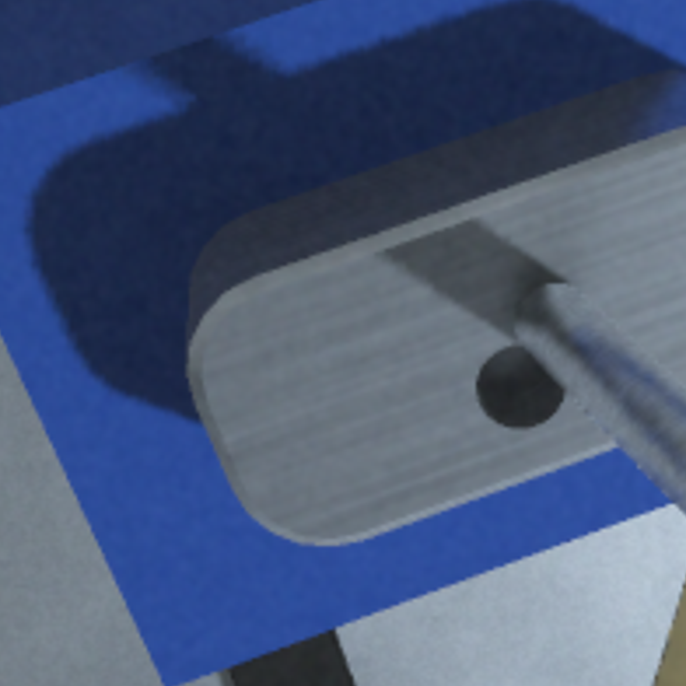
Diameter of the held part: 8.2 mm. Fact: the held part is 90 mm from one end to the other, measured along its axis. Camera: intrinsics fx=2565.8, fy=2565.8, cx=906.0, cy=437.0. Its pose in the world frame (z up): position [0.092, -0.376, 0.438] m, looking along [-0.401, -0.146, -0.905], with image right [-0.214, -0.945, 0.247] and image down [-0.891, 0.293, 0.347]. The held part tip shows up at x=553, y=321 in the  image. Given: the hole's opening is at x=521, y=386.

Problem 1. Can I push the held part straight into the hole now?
No. Tilt the held part's rear end 10° left and 3° toward the camera, pivoting on its tip. Move the held part 5.3 mm left and 6.1 mm away from the camera. Then slide it straight in.
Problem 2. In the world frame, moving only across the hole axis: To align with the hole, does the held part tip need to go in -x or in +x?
-x
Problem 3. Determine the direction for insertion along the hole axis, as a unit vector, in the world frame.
[0.00, 0.00, -1.00]
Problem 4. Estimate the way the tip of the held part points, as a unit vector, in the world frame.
[0.04, 0.18, -0.98]
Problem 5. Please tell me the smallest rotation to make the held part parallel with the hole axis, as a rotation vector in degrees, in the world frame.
[-10, 2, 0]
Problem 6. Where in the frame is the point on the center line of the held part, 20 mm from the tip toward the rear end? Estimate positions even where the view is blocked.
x=618, y=383
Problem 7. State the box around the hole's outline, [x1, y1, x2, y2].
[476, 344, 566, 428]
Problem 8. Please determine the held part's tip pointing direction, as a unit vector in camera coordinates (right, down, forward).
[-0.42, -0.33, 0.85]
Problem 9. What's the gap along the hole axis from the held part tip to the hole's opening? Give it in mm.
2.1 mm
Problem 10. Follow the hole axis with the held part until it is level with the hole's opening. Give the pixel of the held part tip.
x=551, y=315
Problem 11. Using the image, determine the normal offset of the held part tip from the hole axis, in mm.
8.1 mm
